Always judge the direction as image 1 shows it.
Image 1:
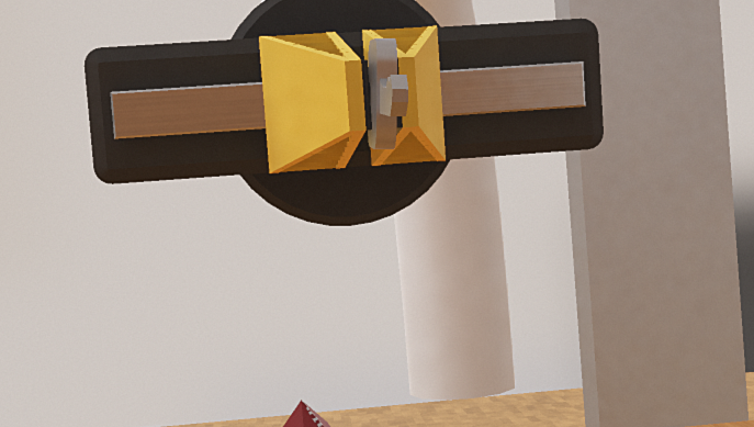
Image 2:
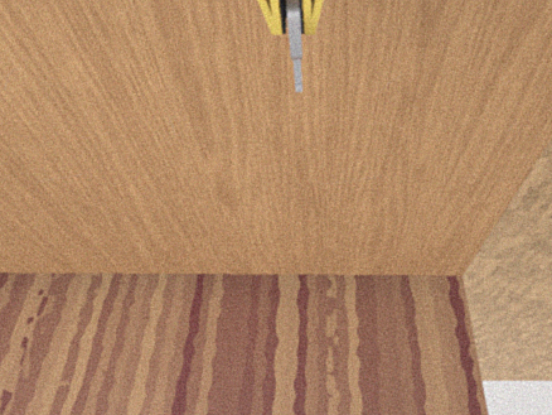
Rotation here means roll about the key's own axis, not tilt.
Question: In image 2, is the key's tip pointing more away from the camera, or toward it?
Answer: Away
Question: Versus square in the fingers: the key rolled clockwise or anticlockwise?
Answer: Clockwise
